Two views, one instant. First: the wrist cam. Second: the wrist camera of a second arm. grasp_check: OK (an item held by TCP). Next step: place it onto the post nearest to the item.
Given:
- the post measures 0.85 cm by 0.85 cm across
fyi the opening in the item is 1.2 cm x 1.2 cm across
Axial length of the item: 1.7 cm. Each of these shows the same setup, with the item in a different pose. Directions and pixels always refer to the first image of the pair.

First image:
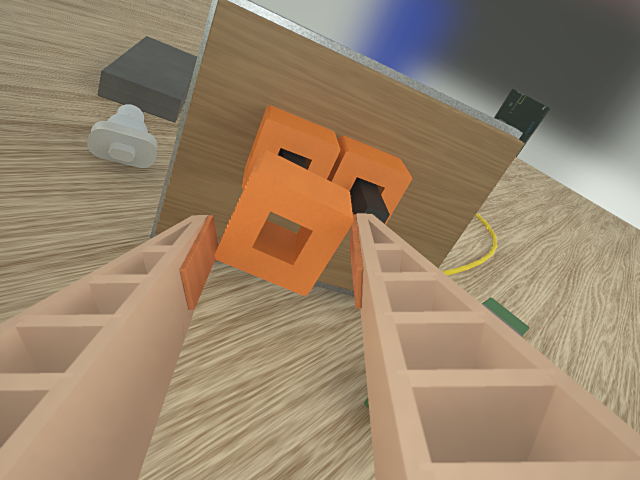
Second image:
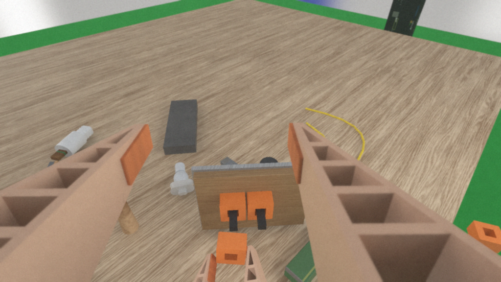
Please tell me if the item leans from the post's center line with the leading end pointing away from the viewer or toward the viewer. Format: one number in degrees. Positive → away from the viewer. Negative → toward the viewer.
+2
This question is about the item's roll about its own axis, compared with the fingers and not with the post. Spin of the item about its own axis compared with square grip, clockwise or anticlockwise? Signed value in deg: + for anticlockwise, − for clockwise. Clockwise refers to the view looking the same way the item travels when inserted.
-28
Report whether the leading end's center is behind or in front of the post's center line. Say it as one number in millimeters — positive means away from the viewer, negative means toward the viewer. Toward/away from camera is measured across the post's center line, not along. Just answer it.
-0.3
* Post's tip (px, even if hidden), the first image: [291, 192]
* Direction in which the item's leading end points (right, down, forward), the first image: [-0.01, -0.51, 0.86]

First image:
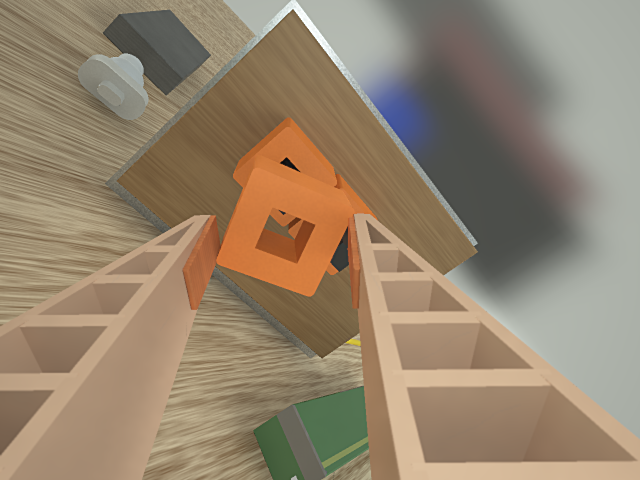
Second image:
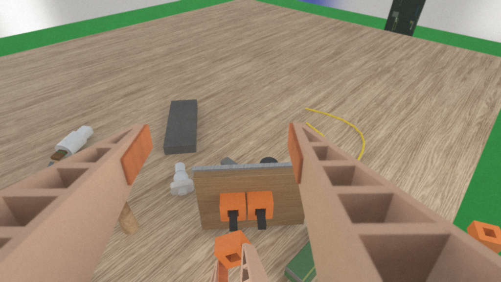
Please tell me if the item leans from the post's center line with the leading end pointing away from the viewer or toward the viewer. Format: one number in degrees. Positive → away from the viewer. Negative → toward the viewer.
+6
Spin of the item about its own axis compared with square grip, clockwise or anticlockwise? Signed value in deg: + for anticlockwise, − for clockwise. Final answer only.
-26
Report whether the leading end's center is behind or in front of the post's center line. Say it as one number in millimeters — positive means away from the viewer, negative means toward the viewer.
-0.1
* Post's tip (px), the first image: [284, 198]
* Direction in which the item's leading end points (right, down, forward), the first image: [-0.12, -0.37, 0.92]

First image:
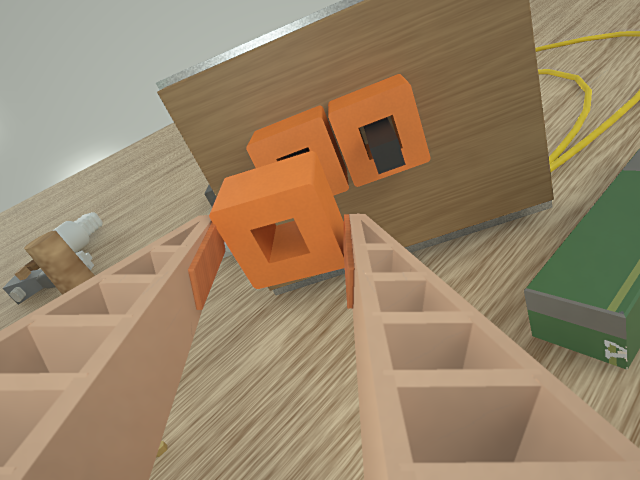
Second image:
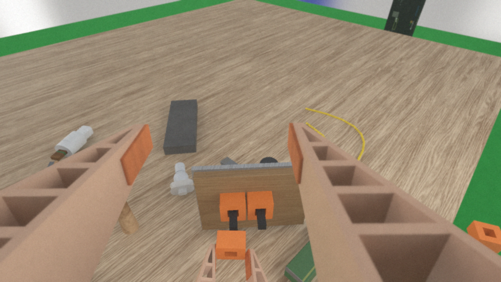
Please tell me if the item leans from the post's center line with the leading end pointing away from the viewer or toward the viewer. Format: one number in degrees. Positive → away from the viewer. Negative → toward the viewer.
-8
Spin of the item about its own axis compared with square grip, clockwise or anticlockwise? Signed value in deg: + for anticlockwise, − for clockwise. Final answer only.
+19
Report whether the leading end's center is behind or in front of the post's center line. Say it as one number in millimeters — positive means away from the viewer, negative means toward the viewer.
+1.2
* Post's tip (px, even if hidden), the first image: [295, 190]
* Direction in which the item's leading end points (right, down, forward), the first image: [0.01, -0.62, 0.78]

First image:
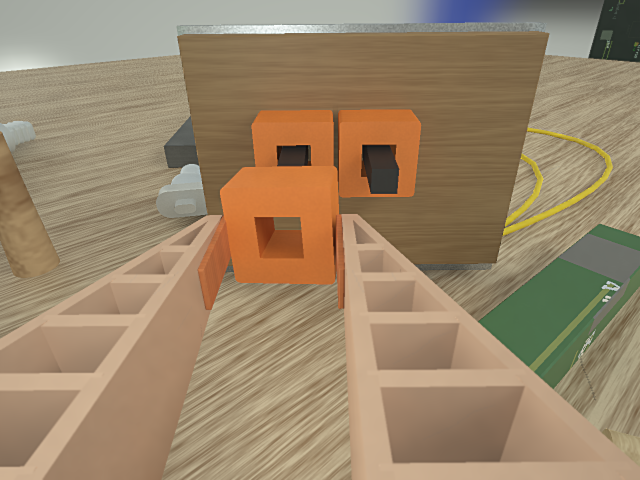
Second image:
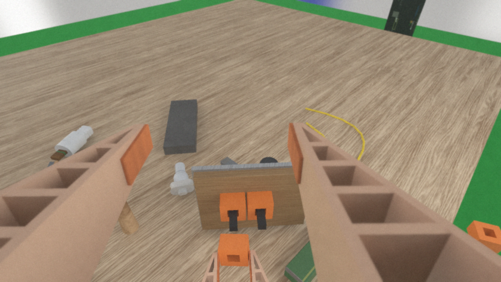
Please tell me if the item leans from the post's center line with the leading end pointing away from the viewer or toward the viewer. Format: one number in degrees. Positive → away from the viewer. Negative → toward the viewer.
+2
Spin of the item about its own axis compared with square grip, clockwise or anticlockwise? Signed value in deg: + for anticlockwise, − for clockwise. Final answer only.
+3
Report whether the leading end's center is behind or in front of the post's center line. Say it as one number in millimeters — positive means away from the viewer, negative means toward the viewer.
+4.0
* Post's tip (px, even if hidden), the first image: [290, 182]
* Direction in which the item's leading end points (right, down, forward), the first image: [0.11, -0.46, 0.88]
